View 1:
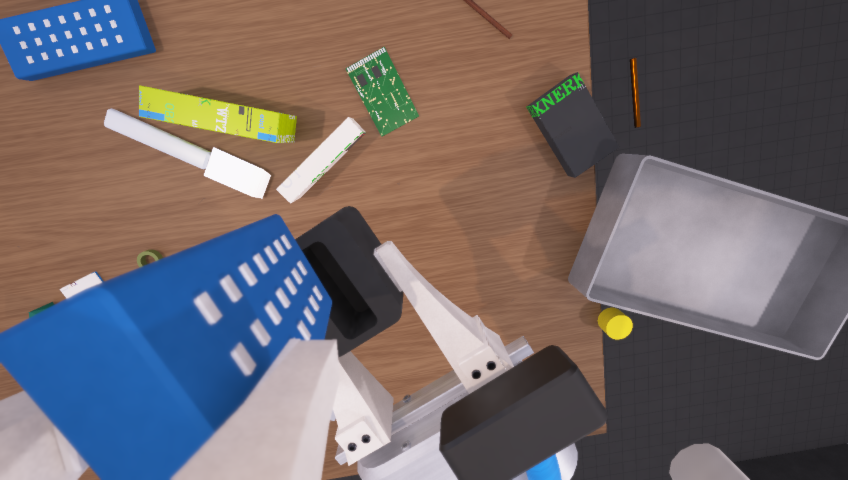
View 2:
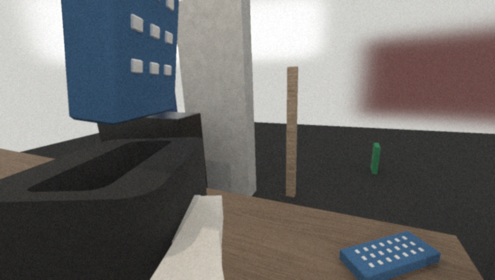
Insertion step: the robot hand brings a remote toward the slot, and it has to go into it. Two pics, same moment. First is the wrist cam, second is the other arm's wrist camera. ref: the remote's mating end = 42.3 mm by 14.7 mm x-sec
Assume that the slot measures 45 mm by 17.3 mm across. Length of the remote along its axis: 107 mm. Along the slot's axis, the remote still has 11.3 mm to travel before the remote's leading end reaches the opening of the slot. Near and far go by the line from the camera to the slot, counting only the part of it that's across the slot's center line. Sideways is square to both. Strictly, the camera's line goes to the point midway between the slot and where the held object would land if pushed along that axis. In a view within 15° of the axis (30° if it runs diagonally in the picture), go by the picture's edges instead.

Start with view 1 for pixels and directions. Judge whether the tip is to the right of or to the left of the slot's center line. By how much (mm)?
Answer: Left, 14 mm
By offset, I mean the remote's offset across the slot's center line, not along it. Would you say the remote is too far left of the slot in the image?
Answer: Yes
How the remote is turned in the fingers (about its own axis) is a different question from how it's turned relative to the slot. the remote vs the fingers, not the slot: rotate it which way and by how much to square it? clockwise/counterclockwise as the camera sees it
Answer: clockwise, 26°
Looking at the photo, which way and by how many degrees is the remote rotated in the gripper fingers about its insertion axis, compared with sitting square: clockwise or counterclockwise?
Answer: counterclockwise, 26°
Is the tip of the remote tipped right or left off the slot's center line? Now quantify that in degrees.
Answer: Left, 8 deg
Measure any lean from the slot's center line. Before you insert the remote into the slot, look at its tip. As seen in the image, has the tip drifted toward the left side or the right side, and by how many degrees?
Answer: The left side, 8 degrees
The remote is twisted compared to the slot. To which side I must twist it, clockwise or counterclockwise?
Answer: Counterclockwise
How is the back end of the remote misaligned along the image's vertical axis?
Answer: Tilted up
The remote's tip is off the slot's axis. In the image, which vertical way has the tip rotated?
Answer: Down
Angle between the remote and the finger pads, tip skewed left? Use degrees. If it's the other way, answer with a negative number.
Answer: 11
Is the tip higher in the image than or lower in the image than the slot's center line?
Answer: Higher
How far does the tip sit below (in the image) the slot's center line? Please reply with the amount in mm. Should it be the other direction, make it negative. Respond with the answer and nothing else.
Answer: -14
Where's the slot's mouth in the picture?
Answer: [334, 291]
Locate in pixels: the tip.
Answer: [290, 267]
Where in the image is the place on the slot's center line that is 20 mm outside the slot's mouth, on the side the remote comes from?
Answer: [323, 309]
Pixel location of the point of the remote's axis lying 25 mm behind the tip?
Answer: [277, 284]
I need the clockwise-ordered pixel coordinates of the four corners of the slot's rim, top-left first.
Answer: [286, 260], [320, 238], [380, 322], [348, 342]
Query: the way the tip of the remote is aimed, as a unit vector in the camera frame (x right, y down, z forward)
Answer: [-0.17, -0.15, 0.97]
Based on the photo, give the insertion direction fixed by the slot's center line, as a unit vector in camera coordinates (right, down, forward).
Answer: [-0.02, -0.21, 0.98]
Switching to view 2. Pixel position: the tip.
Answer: [133, 113]
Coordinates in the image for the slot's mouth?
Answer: [120, 158]
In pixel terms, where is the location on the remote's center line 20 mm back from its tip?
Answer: [133, 57]
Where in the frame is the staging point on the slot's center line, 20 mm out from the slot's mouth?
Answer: [109, 89]
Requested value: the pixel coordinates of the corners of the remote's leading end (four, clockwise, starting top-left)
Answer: [71, 119], [146, 106], [173, 109], [113, 125]
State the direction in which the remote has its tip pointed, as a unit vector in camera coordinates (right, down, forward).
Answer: [-0.12, 0.96, 0.25]
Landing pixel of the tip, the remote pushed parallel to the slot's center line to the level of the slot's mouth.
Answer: [137, 142]
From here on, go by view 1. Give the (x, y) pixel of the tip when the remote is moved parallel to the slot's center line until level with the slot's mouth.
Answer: [299, 260]
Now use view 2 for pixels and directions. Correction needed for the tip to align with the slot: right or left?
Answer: Left
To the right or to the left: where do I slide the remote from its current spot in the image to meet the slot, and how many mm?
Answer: To the left, 6 mm
